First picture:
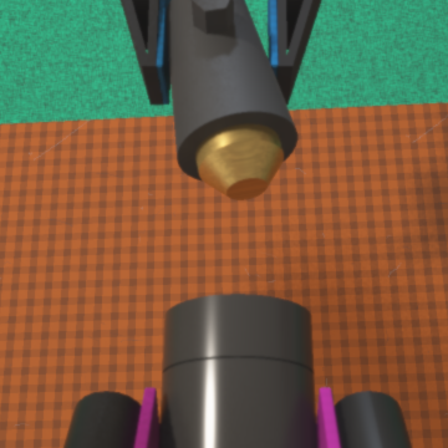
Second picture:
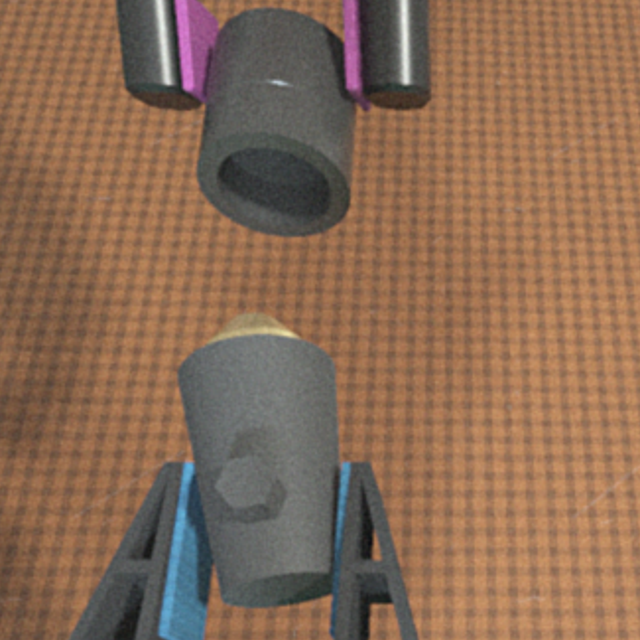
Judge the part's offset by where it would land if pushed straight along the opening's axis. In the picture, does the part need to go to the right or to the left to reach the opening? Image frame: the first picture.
It needs to go to the left.
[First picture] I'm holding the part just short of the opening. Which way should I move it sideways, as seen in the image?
Left.
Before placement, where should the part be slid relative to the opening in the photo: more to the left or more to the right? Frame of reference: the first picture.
It should be slid more to the left.
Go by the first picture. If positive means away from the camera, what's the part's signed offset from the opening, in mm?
+1 mm
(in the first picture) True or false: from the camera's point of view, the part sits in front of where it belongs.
False
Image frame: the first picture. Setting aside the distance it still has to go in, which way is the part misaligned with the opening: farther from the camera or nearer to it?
Farther
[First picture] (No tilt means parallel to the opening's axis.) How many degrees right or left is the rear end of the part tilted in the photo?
11° left.
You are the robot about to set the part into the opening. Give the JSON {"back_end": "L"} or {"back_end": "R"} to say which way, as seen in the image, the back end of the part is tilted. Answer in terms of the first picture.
{"back_end": "L"}
